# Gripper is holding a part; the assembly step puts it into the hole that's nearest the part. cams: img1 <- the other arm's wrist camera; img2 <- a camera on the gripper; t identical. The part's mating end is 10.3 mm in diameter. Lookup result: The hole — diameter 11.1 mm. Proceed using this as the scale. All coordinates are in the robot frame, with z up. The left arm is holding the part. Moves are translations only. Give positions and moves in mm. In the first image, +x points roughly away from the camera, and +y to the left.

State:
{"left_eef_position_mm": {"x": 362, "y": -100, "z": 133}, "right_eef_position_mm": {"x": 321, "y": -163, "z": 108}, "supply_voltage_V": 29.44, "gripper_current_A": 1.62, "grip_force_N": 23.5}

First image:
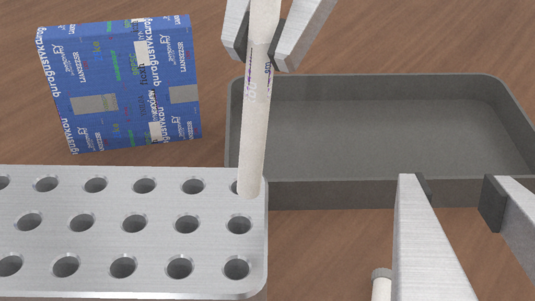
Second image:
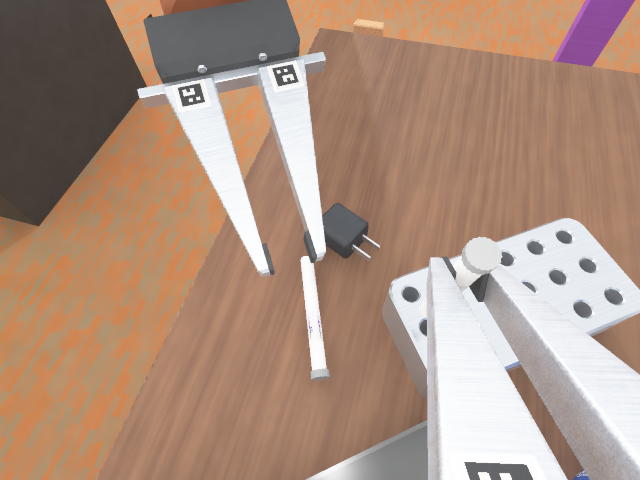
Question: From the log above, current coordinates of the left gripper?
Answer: {"x": 362, "y": -100, "z": 133}
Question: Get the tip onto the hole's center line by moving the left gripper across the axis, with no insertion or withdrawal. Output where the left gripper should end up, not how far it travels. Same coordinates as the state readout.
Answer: {"x": 366, "y": -95, "z": 133}
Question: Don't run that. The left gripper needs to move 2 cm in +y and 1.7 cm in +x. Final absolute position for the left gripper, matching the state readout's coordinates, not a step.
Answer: {"x": 379, "y": -80, "z": 133}
